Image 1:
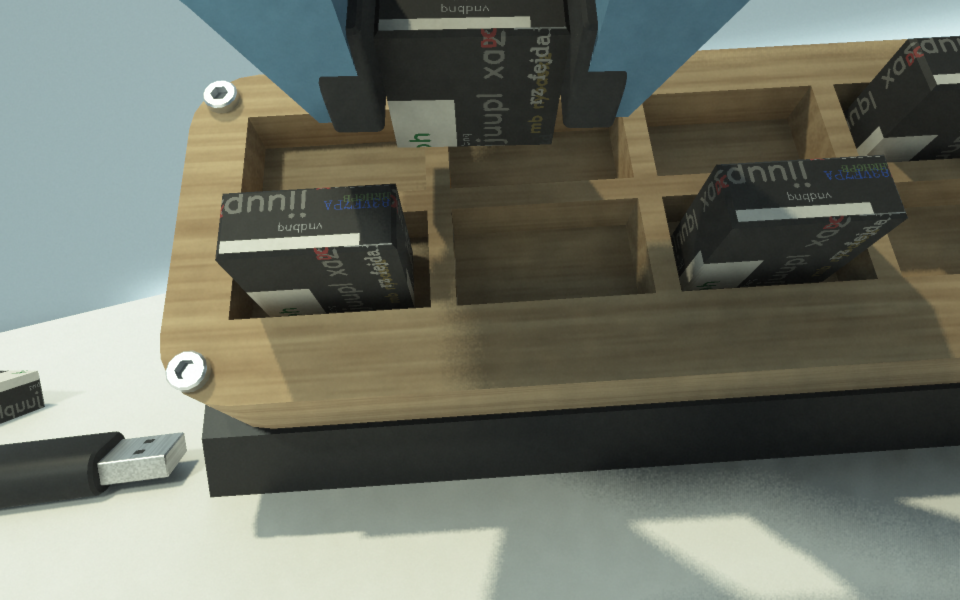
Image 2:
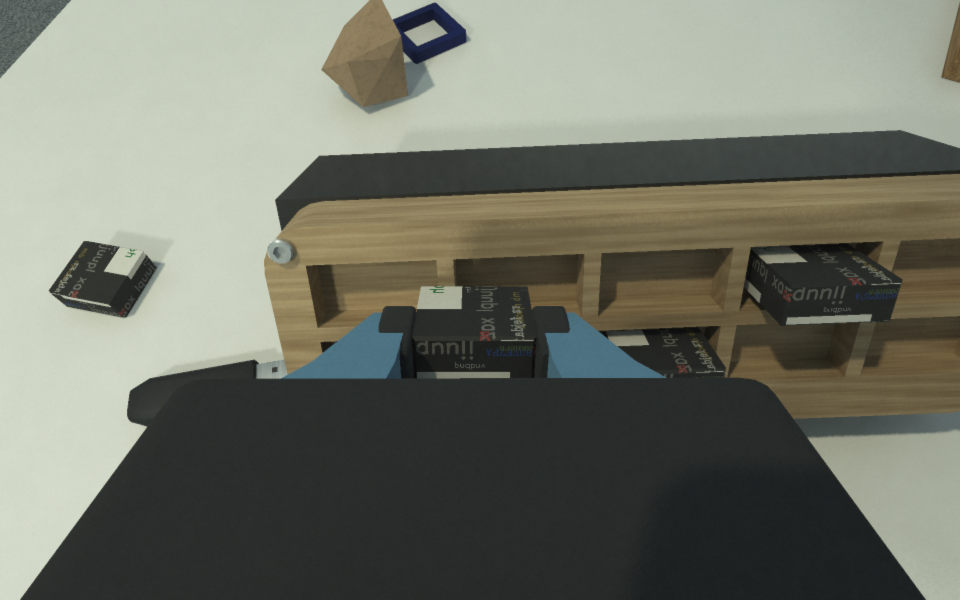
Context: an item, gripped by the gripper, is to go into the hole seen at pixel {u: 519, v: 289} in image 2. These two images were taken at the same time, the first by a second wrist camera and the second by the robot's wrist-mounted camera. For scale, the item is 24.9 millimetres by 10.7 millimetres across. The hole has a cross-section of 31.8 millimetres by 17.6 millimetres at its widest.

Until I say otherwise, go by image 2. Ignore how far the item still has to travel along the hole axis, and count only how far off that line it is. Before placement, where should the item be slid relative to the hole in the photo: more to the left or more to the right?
It should be slid more to the right.
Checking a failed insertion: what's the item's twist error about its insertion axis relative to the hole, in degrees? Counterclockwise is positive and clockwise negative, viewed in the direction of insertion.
-3°
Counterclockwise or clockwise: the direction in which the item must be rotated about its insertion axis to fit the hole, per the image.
counterclockwise
